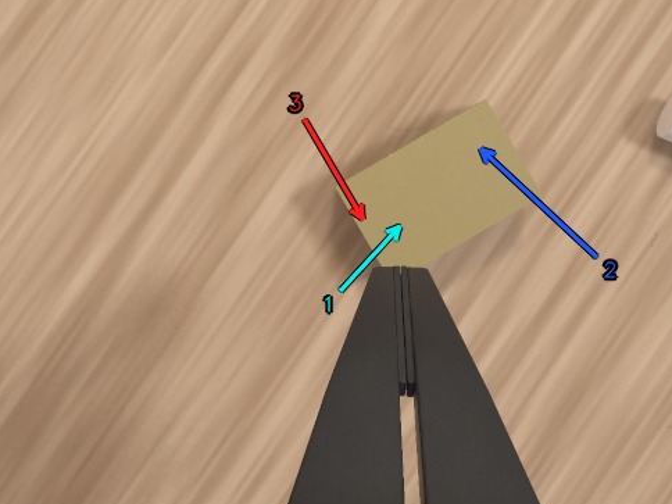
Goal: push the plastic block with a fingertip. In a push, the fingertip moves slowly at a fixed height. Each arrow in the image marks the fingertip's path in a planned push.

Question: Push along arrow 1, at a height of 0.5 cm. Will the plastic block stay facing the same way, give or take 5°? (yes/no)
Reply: yes
